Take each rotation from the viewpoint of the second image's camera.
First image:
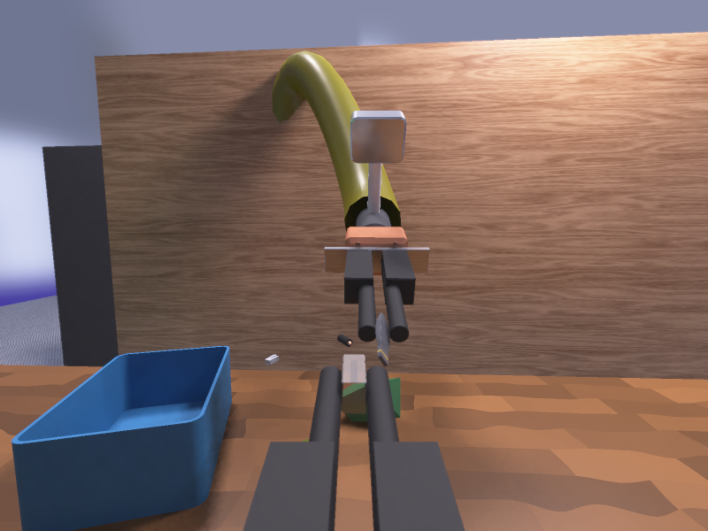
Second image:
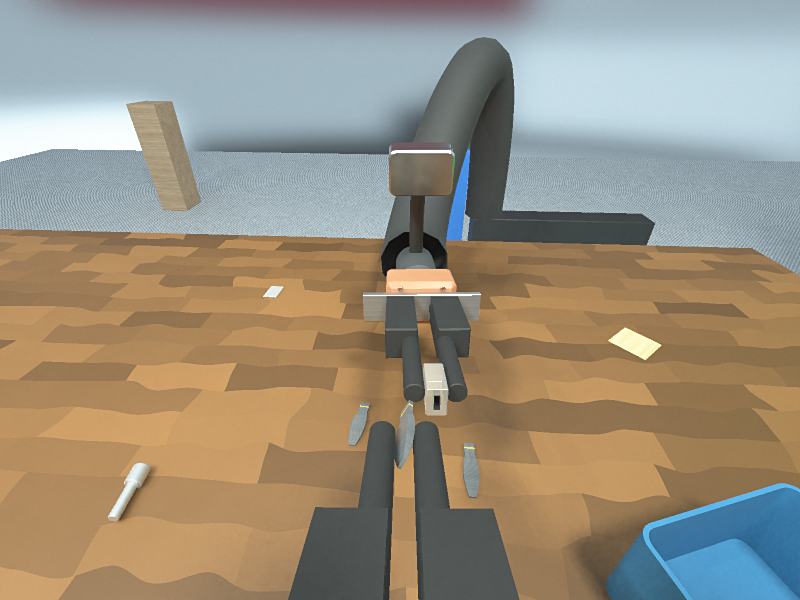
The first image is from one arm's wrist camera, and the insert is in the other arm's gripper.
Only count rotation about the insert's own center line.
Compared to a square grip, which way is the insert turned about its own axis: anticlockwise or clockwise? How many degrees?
Clockwise, 31 degrees
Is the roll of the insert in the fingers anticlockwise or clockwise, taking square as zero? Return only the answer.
Clockwise
